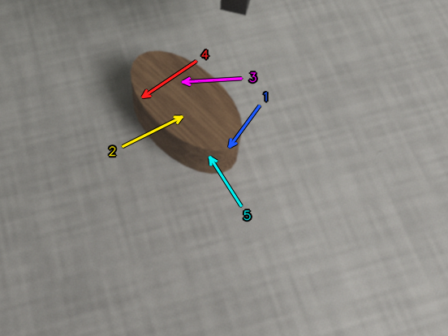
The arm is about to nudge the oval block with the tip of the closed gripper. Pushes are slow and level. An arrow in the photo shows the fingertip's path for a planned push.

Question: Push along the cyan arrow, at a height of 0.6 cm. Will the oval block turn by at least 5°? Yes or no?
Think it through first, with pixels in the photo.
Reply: The push goes from [241, 205] to [210, 157].
In the photo, it goes mostly up.
The center of mass is at [184, 111]. Projected to the push's height, it's at [184, 118].
The push's line passes through the center of mass.
Pushing up, through the center of mass, slides it with almost no turn.
Answer: No
